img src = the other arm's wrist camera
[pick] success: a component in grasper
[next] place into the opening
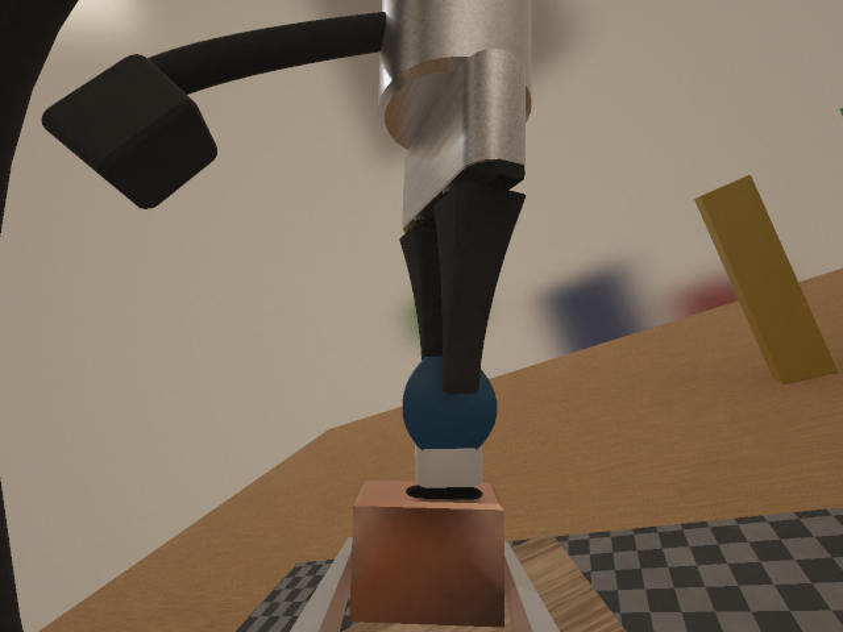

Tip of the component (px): [449, 482]
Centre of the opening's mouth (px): [444, 492]
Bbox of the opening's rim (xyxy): [408, 485, 480, 498]
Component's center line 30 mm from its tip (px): [447, 411]
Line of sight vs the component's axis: 69 degrees
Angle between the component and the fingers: 2 degrees
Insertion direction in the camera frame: [-0.02, 1.00, -0.09]
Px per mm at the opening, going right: 2.4
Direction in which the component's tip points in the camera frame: [0.01, 1.00, -0.08]
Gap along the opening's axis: 2.7 mm
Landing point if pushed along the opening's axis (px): [448, 489]
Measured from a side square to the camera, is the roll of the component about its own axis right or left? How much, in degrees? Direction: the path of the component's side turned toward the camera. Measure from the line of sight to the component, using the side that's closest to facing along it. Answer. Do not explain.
Right, 6 degrees
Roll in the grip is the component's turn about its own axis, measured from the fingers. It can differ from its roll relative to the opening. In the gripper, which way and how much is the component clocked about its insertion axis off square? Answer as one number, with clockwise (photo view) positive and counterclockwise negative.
19°
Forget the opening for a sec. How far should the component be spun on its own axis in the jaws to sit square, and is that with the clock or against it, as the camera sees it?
19 degrees against the clock
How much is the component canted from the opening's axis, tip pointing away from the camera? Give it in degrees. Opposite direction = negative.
1
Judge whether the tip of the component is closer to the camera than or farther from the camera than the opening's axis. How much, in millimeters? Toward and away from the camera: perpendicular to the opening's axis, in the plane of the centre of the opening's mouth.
Farther, 3.3 mm
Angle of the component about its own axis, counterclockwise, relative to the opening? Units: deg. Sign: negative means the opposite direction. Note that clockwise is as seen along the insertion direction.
3
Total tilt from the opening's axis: 2 degrees
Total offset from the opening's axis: 3.9 mm
